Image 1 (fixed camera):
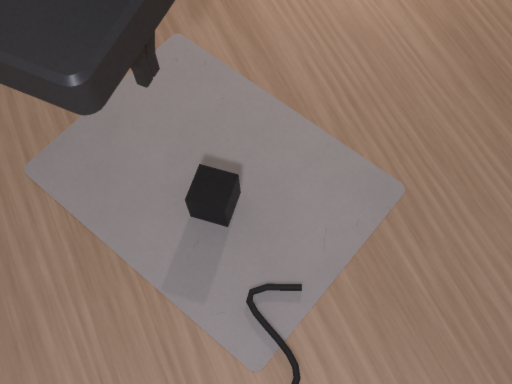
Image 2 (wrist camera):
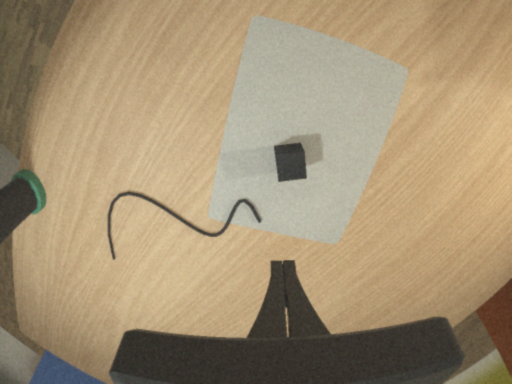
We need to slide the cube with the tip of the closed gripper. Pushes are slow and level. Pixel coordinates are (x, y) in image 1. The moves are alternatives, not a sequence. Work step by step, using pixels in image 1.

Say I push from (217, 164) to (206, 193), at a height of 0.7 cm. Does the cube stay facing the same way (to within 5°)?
Center of mass: (213, 195)
Looking along the push, its line passes 1.0 cm right of the center of mass.
Pushing on the right turns it counterclockwise.
Answer: No

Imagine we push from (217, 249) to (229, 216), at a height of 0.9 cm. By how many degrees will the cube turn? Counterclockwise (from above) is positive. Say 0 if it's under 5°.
Center of mass: (213, 195)
Looking along the push, its line passes 1.8 cm right of the center of mass.
Pushing on the right turns it counterclockwise.
Answer: 30

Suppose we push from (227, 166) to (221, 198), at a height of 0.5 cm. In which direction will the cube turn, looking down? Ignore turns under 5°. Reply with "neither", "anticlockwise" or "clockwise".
Center of mass: (213, 195)
Looking along the push, its line passes 0.5 cm left of the center of mass.
Pushing on the left turns it clockwise.
Answer: clockwise
